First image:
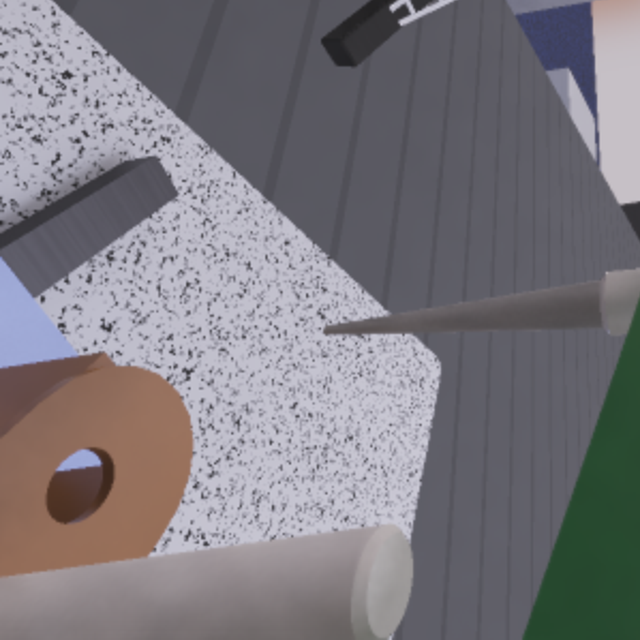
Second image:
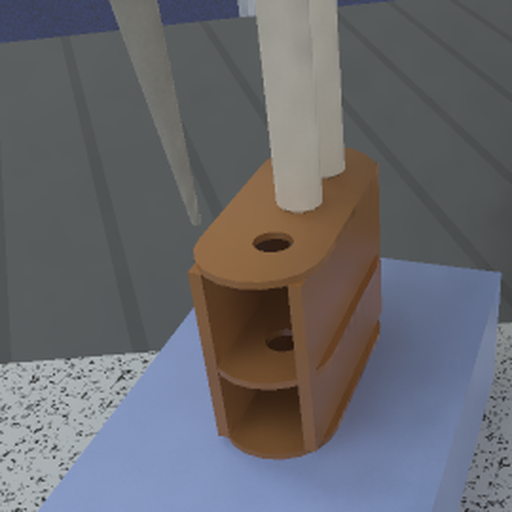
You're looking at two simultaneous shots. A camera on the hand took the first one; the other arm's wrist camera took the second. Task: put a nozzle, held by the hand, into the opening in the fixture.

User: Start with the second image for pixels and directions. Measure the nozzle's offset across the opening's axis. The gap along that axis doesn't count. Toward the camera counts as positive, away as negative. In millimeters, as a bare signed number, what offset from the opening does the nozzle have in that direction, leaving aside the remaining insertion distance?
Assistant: 23.8

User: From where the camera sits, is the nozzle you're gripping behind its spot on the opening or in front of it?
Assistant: In front

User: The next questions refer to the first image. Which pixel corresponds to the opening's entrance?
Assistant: (82, 484)

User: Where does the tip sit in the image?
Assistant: (325, 330)

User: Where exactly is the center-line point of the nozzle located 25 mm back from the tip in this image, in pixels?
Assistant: (467, 316)

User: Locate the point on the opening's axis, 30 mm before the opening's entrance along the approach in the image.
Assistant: (292, 454)

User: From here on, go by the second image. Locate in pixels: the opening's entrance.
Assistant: (273, 241)

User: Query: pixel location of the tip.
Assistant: (196, 223)

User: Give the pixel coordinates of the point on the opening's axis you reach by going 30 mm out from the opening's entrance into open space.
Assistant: (258, 111)

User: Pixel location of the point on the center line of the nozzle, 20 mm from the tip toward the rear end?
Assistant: (167, 119)

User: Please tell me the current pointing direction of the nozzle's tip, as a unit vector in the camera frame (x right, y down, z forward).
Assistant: [0.09, 0.77, 0.63]

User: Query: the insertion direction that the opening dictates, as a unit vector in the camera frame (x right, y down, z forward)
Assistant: [0.00, 0.78, 0.63]

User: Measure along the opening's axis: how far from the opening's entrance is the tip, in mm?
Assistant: 19.1 mm

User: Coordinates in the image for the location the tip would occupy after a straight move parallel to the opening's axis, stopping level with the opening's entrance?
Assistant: (211, 308)

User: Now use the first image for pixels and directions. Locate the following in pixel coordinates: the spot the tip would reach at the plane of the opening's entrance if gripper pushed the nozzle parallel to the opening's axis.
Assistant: (223, 346)

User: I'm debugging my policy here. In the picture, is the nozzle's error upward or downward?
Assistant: Upward
